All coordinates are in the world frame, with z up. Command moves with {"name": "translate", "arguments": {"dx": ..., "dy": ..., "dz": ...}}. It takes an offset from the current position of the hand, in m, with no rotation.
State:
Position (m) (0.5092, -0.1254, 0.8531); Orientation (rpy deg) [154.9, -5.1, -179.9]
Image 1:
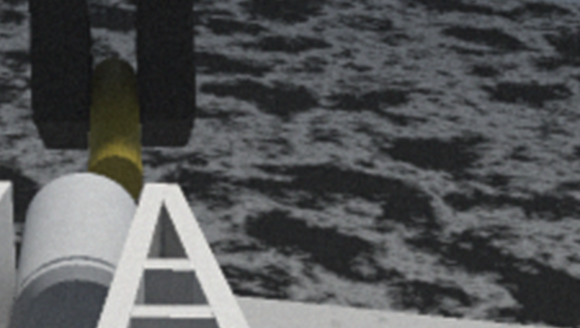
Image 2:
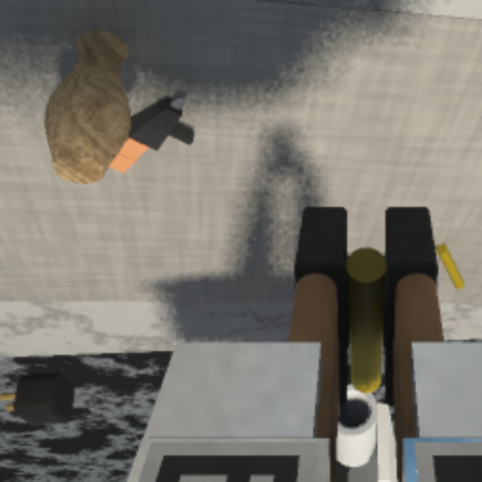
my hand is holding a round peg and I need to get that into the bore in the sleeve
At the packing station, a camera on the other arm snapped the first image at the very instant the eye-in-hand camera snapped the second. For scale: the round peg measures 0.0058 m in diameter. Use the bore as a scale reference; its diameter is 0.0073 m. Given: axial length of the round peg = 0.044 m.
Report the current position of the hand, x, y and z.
(0.5092, -0.1254, 0.8531)
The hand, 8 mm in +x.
{"name": "translate", "arguments": {"dx": 0.0080, "dy": 0.0000, "dz": 0.0000}}
